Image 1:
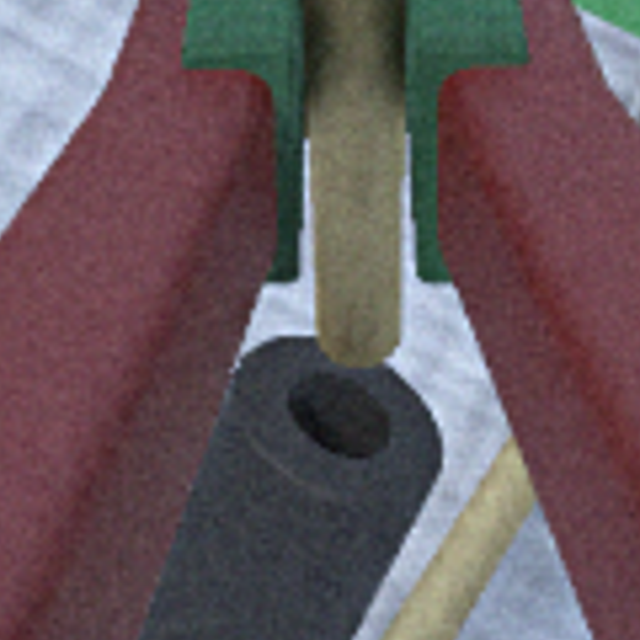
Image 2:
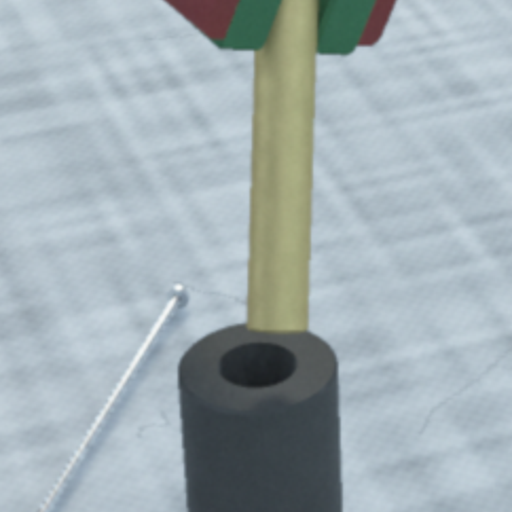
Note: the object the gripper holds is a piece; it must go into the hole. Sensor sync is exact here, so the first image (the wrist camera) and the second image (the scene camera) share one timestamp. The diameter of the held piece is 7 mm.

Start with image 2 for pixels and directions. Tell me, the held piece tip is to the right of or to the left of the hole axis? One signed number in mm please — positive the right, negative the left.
2

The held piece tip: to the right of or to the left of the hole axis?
Right

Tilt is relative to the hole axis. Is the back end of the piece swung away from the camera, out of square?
Yes

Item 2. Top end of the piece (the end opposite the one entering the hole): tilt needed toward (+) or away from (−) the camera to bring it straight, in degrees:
29°

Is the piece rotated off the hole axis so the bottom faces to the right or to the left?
Left

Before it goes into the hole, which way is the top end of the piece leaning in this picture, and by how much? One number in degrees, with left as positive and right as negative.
-5°

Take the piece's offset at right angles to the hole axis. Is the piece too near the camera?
Yes

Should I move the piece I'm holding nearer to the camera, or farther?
I should move it farther.
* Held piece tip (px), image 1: [359, 331]
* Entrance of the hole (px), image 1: [340, 414]
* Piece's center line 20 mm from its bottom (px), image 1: [357, 194]
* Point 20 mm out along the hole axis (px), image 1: [432, 227]
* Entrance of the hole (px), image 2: [257, 364]
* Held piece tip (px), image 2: [277, 330]
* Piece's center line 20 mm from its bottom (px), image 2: [282, 151]
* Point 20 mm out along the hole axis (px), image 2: [249, 215]
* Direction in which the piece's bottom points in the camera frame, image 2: [-0.03, 1.00, 0.01]
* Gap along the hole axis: 6 mm
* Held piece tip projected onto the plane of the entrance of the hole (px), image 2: [279, 374]
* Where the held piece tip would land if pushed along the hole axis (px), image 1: [332, 385]

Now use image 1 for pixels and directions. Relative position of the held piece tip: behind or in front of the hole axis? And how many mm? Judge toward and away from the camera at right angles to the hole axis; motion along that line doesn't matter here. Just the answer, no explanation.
3 mm behind

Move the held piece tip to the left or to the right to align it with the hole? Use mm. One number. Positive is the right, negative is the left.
2

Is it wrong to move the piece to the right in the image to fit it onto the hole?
No
